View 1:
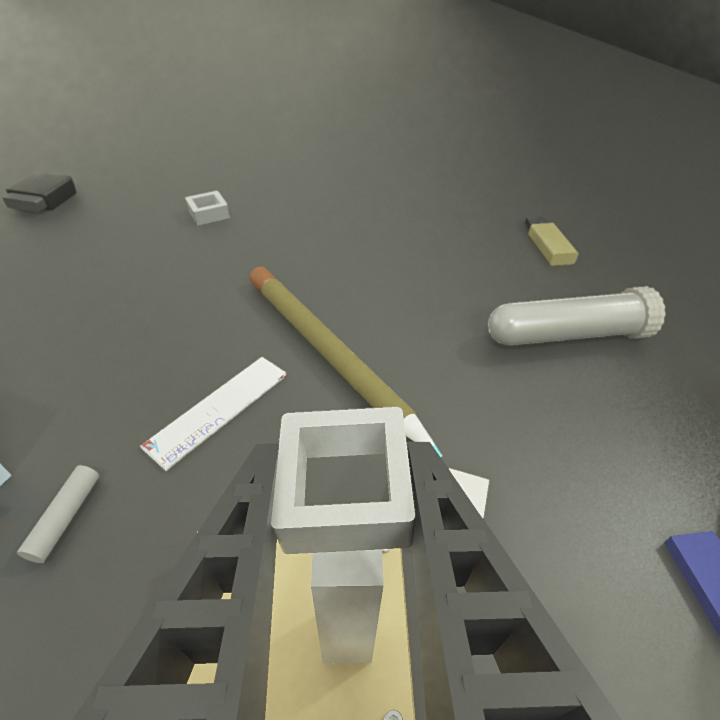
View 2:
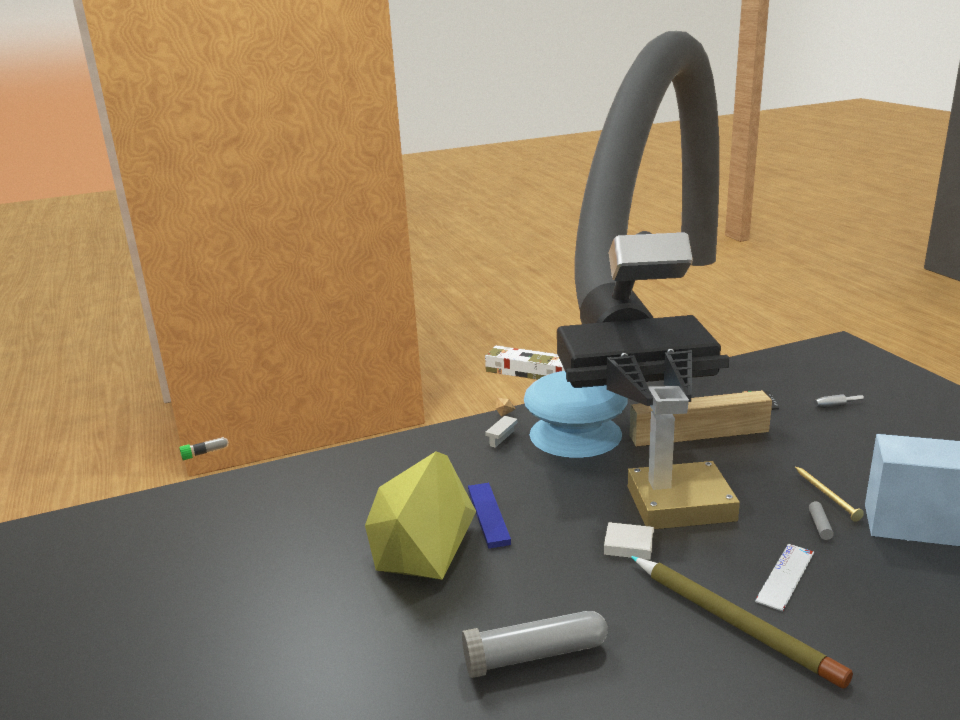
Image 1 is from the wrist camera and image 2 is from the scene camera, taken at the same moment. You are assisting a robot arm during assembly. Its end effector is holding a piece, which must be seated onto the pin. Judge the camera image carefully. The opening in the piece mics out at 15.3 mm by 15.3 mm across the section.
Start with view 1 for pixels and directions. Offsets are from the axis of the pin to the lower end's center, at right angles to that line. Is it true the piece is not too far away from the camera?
No

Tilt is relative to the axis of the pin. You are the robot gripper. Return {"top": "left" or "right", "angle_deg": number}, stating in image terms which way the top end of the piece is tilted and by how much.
{"top": "left", "angle_deg": 4.0}

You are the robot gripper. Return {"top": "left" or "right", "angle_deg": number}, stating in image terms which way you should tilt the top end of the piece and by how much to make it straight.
{"top": "right", "angle_deg": 4.0}

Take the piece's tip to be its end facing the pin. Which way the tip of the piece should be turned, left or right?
It should be turned to the left.
